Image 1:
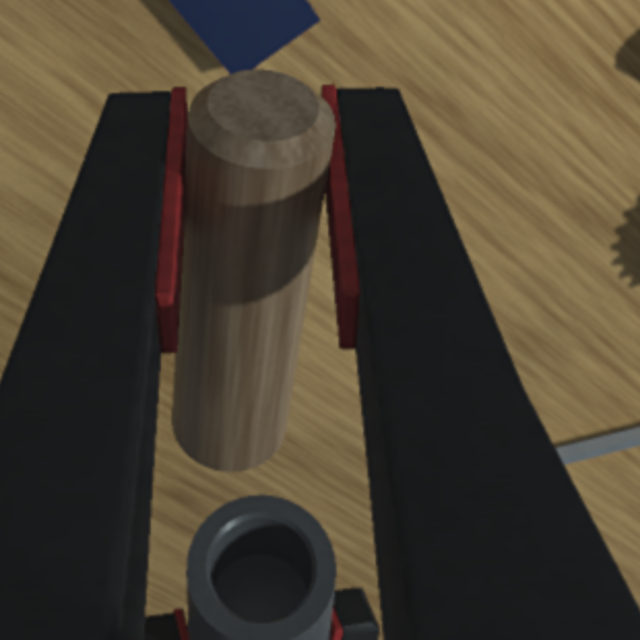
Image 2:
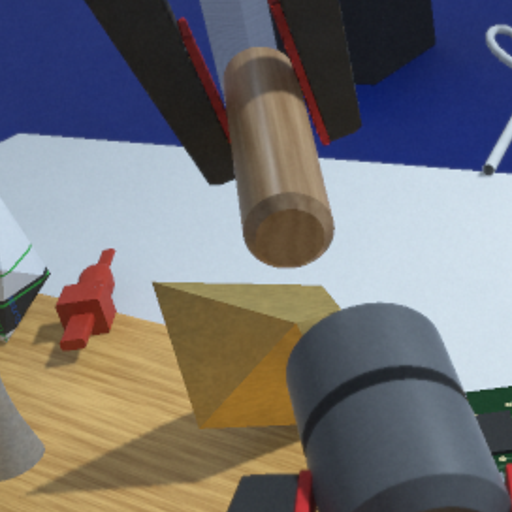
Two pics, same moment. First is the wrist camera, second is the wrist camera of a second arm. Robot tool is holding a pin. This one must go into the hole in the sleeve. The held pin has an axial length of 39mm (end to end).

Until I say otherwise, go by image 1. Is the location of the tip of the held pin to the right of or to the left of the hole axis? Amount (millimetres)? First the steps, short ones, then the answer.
Tip at (228, 427), hole at (261, 565)
Gap along the axis ≈ 25.0 mm
Pushed straight in, it lands at (227, 565)
Its miss has a component of 33.7 px left
Scale that way ≈ 9.28 px/mm
Offset = 33.7 / 9.28 = 3.6 mm
Final answer: left, 3.6 mm
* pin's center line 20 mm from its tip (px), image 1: (244, 283)
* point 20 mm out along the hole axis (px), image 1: (265, 457)
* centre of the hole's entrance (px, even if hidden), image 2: (366, 366)
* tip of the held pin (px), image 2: (290, 238)
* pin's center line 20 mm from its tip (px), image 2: (273, 149)
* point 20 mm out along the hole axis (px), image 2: (327, 251)
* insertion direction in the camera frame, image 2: [0.26, 0.69, -0.67]
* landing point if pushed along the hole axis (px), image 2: (332, 379)
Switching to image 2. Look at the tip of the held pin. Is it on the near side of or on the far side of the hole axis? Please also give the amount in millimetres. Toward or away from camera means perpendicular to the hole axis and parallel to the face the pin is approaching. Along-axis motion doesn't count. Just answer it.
far side, 0.3 mm
